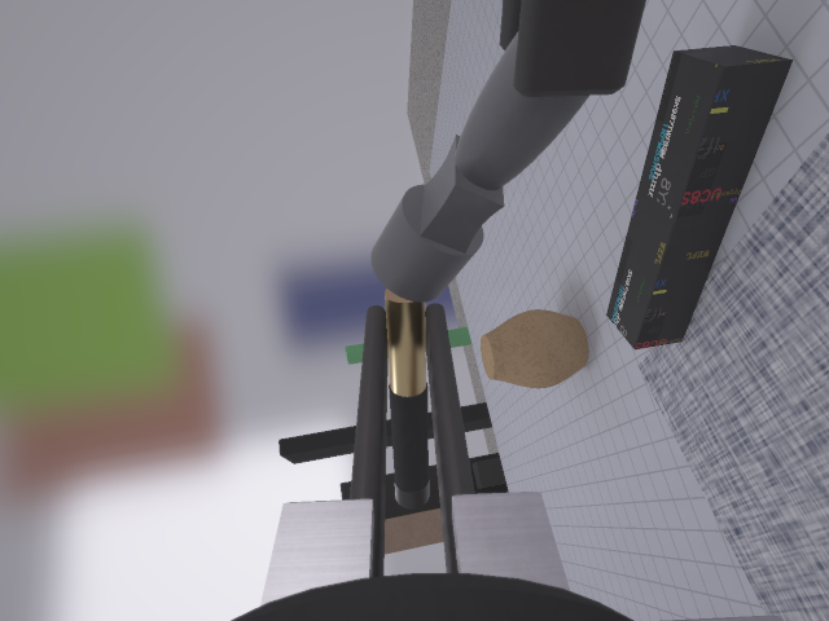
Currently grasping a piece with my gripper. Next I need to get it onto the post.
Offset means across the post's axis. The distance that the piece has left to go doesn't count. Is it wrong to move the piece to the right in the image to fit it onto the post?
Yes
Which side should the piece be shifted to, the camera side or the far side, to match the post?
The far side, 4.0 mm.
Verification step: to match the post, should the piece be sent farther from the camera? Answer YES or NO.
YES
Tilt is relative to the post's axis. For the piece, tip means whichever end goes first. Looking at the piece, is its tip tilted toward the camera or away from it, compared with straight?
away
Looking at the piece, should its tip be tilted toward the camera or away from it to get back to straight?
toward
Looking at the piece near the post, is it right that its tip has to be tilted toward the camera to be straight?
Yes
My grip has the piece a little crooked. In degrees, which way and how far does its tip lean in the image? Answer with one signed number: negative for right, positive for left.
26°
